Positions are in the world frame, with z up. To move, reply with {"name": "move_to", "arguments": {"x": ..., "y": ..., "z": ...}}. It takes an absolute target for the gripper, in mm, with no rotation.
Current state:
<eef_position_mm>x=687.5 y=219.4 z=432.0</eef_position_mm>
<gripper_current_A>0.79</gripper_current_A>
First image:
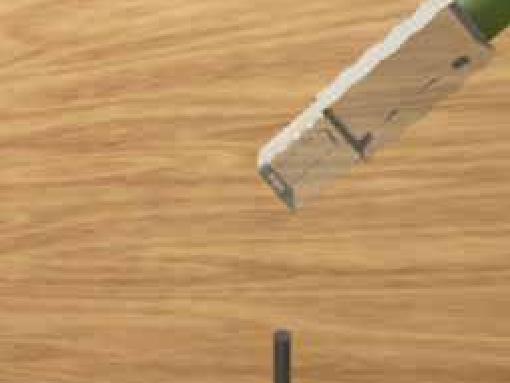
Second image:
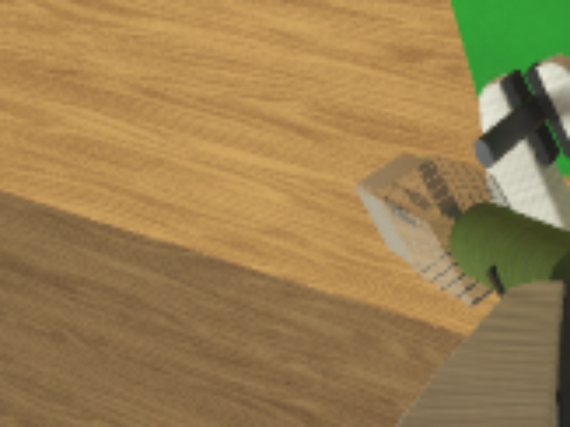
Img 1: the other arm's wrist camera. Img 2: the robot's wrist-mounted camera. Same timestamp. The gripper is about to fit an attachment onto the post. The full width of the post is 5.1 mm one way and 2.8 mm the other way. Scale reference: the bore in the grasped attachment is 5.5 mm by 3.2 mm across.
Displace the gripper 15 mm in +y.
{"name": "move_to", "arguments": {"x": 687.5, "y": 234.4, "z": 432.0}}
